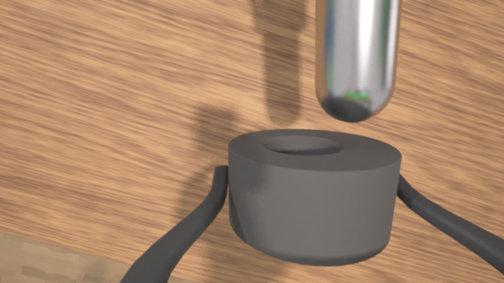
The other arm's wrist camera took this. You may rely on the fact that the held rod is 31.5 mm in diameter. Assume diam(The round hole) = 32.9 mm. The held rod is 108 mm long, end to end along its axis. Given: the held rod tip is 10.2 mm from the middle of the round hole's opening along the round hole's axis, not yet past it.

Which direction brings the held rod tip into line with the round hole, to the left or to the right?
left
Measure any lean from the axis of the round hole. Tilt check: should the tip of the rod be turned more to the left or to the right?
left
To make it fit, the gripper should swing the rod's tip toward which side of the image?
Left
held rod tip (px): (351, 121)
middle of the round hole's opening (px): (301, 143)
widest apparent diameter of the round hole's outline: 76 px
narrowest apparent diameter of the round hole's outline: 18 px
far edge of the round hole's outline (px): (304, 136)
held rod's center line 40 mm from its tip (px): (355, 22)
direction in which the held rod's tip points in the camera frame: [0.05, 0.97, 0.24]
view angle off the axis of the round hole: 76°
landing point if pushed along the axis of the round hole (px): (349, 144)
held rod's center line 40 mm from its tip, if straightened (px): (361, 22)
